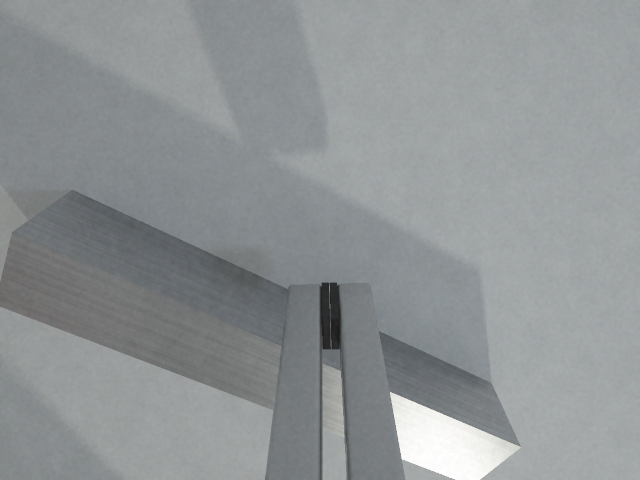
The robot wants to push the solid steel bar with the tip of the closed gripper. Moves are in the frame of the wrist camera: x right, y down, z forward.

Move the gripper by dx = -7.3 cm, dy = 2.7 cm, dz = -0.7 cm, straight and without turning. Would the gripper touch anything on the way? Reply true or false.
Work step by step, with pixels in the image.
Path of the gripper's tip: (329, 297) to (79, 394)
Height above the table: 2.2 cm to 4.2 cm
After 1.2 cm, a finger hits the solid steel bar at (256, 328).
Answer: true
